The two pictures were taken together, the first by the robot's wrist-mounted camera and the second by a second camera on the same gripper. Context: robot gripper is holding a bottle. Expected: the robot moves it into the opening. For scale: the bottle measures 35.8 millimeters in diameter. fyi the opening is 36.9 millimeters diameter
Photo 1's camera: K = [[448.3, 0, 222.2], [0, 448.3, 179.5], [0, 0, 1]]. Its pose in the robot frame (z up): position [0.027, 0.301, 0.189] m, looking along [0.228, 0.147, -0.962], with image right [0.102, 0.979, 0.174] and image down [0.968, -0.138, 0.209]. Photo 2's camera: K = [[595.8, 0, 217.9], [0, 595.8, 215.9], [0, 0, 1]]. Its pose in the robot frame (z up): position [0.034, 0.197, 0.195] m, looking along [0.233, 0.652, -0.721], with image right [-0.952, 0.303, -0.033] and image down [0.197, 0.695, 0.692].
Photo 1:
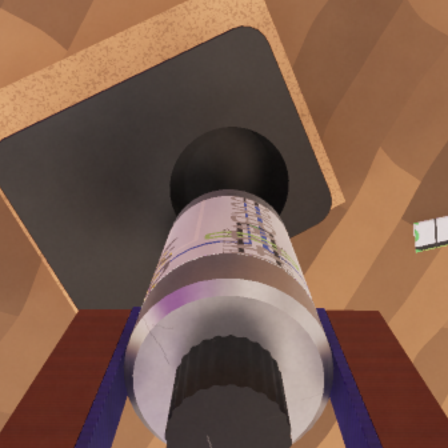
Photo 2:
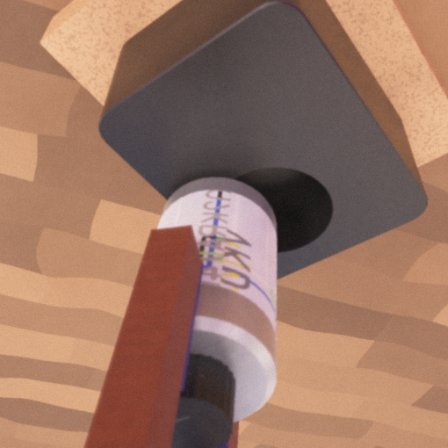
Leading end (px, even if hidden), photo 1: (228, 245)
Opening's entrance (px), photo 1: (230, 187)
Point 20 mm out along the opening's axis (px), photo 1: (245, 205)
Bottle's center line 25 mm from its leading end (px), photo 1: (228, 281)
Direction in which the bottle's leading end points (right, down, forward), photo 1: [0.01, -0.22, 0.97]
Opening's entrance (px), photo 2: (273, 213)
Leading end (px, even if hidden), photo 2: (218, 223)
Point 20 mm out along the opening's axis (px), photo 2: (275, 260)
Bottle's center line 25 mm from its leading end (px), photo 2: (211, 274)
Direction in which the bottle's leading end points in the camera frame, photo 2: [0.08, -0.55, 0.83]
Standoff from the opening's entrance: 3.1 mm
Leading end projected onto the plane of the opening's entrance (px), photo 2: (219, 217)
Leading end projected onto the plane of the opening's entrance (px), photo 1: (226, 241)

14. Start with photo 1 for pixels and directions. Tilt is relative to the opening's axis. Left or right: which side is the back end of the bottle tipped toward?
Left

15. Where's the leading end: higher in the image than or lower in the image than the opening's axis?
Lower

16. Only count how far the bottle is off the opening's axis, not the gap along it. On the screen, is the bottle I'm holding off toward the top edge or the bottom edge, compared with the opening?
bottom

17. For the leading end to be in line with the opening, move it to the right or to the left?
Right

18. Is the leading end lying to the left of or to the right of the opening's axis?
Left

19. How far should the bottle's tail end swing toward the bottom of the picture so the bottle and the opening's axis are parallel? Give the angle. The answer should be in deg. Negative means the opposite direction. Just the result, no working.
-1
